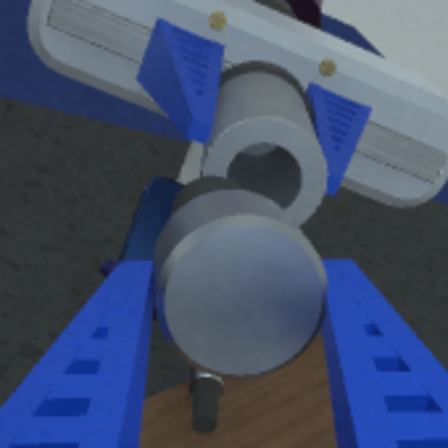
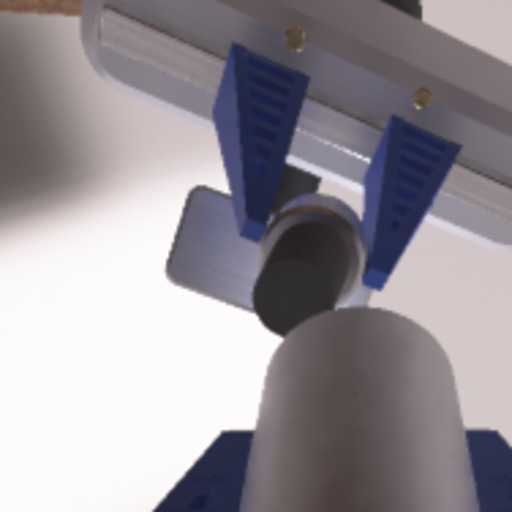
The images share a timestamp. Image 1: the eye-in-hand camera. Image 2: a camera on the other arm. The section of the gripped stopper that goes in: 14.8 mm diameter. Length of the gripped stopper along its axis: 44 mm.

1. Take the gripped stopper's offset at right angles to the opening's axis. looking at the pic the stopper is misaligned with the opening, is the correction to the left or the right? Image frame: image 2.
to the right

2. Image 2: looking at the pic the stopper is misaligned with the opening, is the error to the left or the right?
to the left

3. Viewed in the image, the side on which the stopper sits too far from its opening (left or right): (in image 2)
Left

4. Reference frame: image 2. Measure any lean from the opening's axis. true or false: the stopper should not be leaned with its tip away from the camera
false

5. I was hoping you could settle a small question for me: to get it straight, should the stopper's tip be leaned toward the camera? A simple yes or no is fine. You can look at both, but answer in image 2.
No

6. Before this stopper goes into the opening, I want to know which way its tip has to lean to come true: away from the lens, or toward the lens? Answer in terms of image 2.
Away from the lens

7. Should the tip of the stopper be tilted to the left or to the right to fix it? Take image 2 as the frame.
The tip should be tilted to the right.

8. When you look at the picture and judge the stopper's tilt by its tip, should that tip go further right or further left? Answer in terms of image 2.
The tip should go further right.
